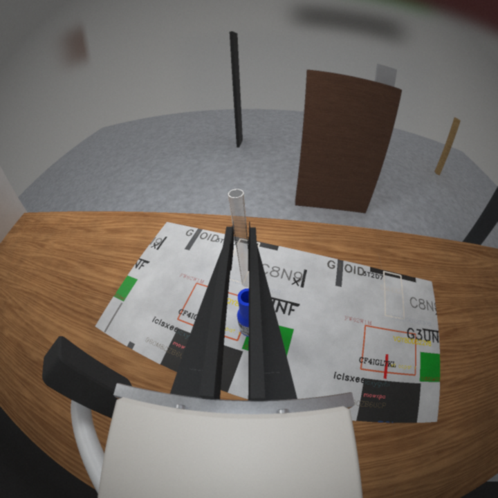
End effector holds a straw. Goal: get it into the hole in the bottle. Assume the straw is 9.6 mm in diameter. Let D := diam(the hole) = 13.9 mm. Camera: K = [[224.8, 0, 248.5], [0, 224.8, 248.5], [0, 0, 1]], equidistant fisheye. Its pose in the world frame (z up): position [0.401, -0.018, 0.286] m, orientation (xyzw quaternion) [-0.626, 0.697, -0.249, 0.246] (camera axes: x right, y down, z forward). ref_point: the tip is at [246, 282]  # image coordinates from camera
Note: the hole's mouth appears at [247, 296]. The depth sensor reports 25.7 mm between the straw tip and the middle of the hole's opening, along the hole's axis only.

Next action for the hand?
It's lined up and straight, so push it straight in.

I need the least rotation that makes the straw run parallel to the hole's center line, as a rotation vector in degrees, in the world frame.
[2, -1, 0]

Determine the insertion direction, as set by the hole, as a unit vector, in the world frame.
[0.00, 0.00, -1.00]

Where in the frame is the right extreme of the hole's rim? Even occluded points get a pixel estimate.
[254, 296]

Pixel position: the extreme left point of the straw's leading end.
[241, 283]

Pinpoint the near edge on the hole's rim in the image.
[247, 302]

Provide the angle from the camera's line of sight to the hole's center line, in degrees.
29°

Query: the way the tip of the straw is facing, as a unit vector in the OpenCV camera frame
[0.06, 0.67, 0.74]

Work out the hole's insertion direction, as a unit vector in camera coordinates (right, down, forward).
[0.03, 0.66, 0.75]

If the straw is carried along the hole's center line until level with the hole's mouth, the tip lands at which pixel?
[247, 296]
